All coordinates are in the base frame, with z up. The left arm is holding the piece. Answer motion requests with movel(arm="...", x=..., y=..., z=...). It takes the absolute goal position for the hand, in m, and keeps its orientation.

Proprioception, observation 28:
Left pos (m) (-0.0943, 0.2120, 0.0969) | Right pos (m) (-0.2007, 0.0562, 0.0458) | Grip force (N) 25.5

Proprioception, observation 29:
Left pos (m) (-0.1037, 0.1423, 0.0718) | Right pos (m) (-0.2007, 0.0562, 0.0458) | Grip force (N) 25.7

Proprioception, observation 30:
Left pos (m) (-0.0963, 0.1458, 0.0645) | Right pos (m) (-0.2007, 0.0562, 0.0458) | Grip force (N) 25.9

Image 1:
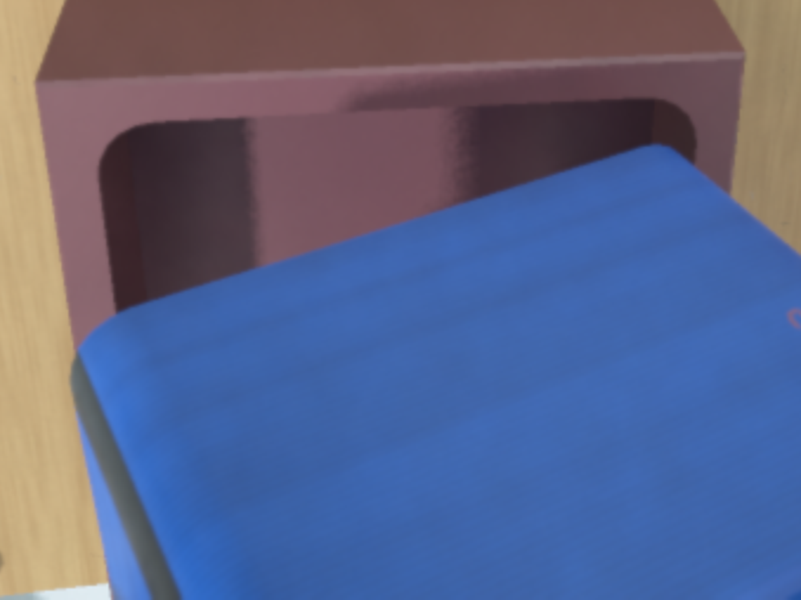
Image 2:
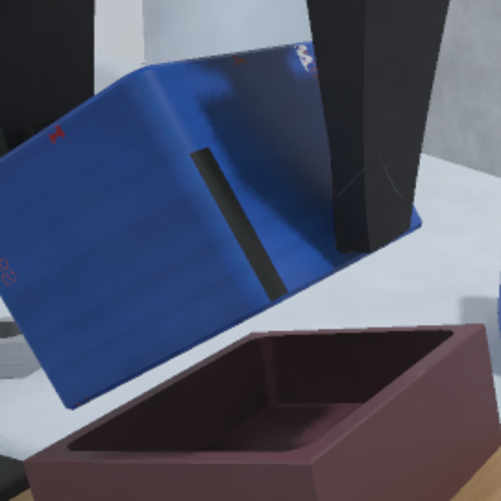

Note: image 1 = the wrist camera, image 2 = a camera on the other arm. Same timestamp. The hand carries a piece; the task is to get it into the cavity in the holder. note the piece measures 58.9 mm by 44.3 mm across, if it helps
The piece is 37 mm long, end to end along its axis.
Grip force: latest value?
25.9 N

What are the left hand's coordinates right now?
(-0.0963, 0.1458, 0.0645)

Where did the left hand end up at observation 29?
(-0.1037, 0.1423, 0.0718)

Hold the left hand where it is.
movel(arm="left", x=-0.0963, y=0.1458, z=0.0645)
